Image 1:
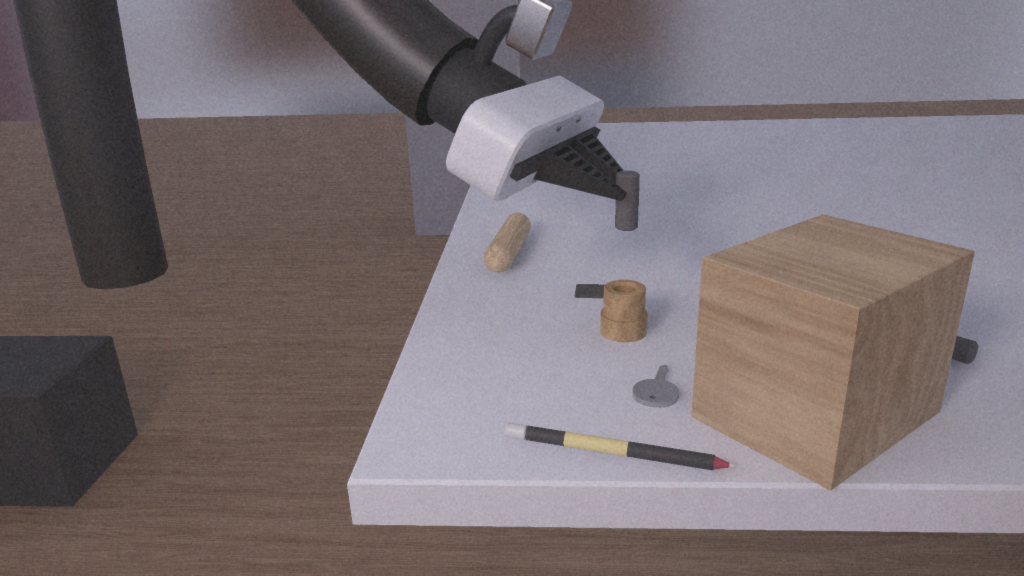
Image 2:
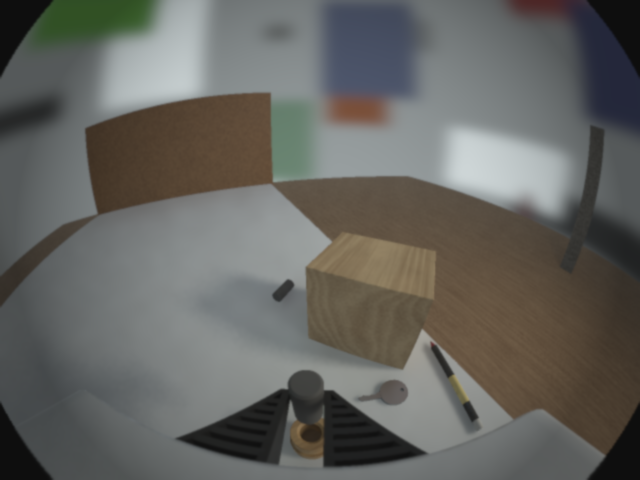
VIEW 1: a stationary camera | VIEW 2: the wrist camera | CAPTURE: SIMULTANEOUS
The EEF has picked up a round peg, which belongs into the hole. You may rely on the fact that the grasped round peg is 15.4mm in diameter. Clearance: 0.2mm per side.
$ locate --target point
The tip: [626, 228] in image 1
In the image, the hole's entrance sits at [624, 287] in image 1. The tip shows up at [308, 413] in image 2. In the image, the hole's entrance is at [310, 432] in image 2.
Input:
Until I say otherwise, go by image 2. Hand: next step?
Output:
It's lined up and straight, so slide it straight in.
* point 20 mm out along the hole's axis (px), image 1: [625, 260]
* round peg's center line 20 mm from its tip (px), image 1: [627, 199]
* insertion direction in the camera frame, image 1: [0.03, 0.92, 0.39]
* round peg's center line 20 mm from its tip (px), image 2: [307, 399]
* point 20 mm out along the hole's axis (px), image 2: [309, 424]
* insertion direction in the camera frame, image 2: [0.00, 0.90, 0.43]
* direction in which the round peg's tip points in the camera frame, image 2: [-0.01, 0.91, 0.43]
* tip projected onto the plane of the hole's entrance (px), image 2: [310, 432]
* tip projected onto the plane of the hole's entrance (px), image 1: [624, 287]

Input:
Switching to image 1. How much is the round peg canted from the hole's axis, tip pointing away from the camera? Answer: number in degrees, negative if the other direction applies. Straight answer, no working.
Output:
0
